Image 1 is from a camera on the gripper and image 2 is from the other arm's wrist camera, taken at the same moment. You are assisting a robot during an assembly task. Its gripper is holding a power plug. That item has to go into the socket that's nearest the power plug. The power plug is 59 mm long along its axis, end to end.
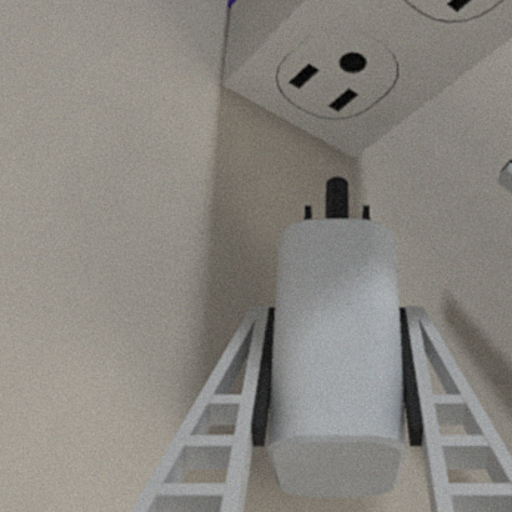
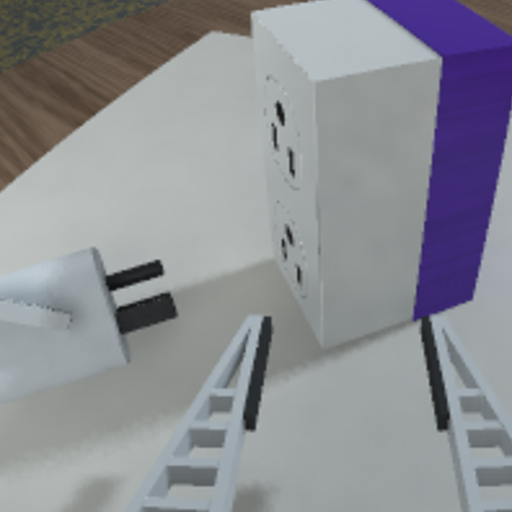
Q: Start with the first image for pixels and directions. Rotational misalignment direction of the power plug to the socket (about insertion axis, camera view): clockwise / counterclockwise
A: counterclockwise
